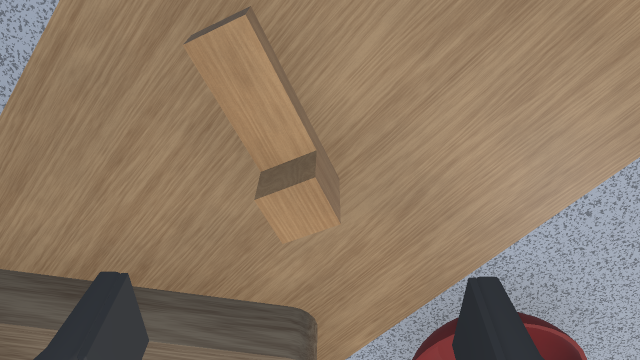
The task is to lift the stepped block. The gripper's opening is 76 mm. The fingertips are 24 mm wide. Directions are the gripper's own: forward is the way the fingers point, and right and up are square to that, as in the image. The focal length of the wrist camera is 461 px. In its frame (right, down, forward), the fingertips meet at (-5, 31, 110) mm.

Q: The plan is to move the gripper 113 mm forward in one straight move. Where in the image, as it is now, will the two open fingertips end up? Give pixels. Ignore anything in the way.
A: (227, 109) and (398, 110)

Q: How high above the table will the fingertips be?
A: 46 mm

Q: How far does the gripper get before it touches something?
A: All the way

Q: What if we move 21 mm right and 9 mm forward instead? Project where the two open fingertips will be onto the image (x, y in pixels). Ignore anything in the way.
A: (235, 282) and (536, 286)

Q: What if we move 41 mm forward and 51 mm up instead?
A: (152, 43) and (454, 44)
